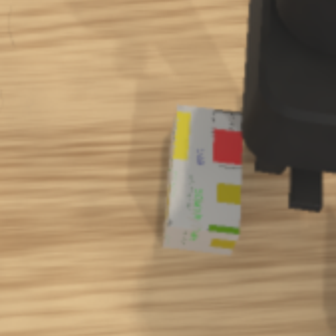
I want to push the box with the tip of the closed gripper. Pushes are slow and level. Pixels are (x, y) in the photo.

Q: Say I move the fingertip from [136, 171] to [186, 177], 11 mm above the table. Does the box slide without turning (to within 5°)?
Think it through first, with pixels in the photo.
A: In the photo, it goes mostly right.
The center of mass is at [203, 178].
The push's line passes through the center of mass.
Pushing right, through the center of mass, slides it with almost no turn.
Answer: Yes.
